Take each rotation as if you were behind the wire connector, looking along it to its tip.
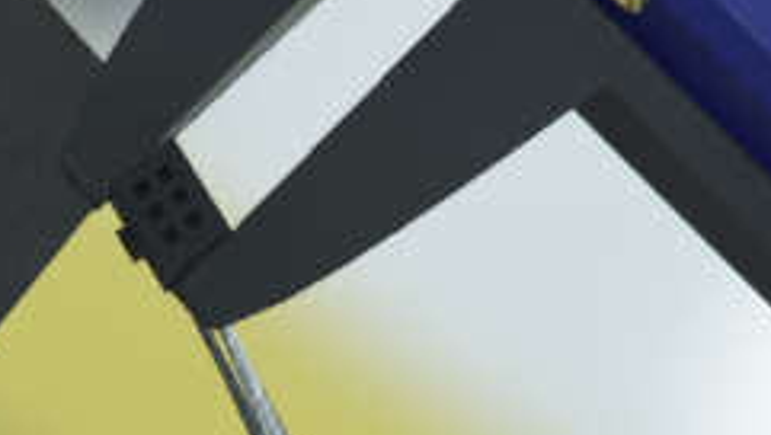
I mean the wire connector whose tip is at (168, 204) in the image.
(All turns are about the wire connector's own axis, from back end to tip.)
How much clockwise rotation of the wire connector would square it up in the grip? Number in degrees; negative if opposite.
11
